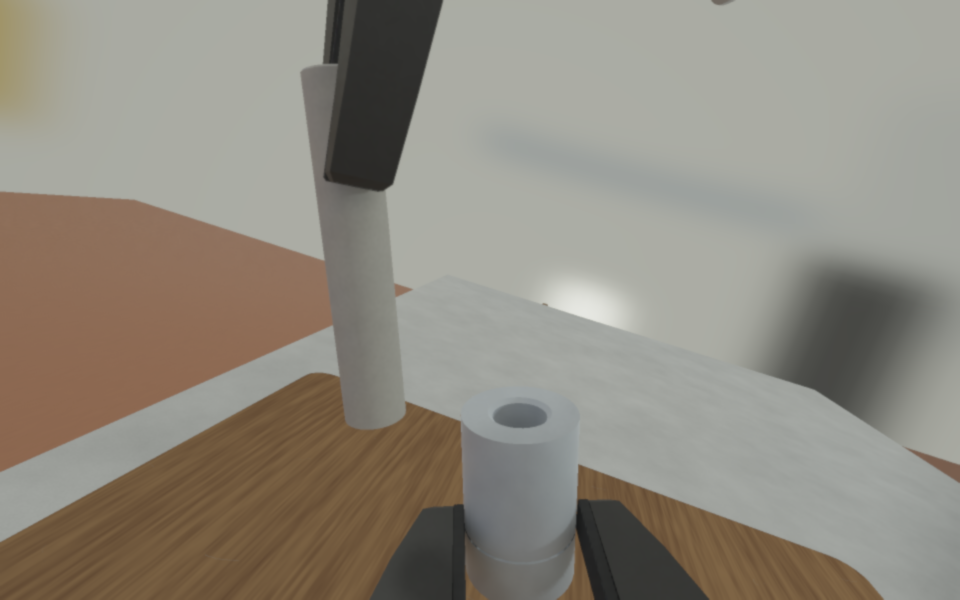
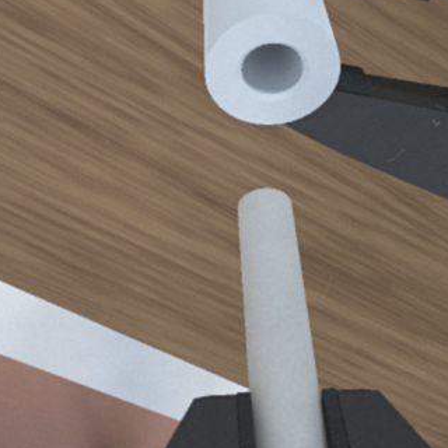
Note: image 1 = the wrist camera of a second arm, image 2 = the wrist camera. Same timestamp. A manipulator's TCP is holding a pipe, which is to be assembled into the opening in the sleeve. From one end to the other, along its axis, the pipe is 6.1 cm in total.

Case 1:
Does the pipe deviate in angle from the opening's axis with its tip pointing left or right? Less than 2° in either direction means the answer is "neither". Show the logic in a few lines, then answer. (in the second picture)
Tip at x=264, y=207
30 mm back along its center line: x=277, y=332
If it were straight, that would be at x=278, y=330
The difference has a component of 0.5 px left
At about 5.57 px/mm, that's 0.5 / 5.57 = 0.1 mm
Its tail end leans asin(0.1 / 30) = 0° that way
So: neither

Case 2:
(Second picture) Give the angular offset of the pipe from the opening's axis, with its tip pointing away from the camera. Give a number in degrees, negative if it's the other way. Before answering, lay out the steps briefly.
Tip at x=264, y=207
30 mm back along its center line: x=277, y=332
If it were straight, that would be at x=278, y=330
The difference has a component of 2.3 px farther from the camera
At about 3.16 px/mm, that's 2.3 / 3.16 = 0.7 mm
Its tail end leans asin(0.7 / 30) = 1° that way, so its tip points closer to the camera
So: -1

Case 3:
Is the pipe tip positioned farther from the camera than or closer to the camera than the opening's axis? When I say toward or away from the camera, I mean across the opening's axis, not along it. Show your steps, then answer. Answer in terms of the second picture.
The second picture: tip at x=264, y=207, opening at x=272, y=72
The first picture: tip at x=375, y=413, opening at x=519, y=411
Let g be the gap along the axis, d the offset away from the second picture's camera, and s the offset to the right in the second picture
s ≈ -5.1 mm
In the second picture it looks 28.2 mm out along the axis: 0.59 g + 0.81 d + 0.03 s = 28.2
In the first picture it looks -1.0 mm out along the axis: 0.88 g - 0.27 d - 0.38 s = -1.0
Solving: g = 6.0 mm, d = 30.6 mm
So: farther

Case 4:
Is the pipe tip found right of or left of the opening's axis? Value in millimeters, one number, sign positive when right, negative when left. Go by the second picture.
-5.1
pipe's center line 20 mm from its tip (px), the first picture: x=365, y=315
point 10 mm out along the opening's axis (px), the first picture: x=519, y=369
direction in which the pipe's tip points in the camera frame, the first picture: [0.04, 0.96, 0.26]
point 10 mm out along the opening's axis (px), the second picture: x=277, y=104
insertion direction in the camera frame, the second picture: [-0.05, -0.63, 0.78]
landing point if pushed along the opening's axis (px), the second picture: x=262, y=186
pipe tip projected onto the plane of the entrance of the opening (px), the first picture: x=378, y=441
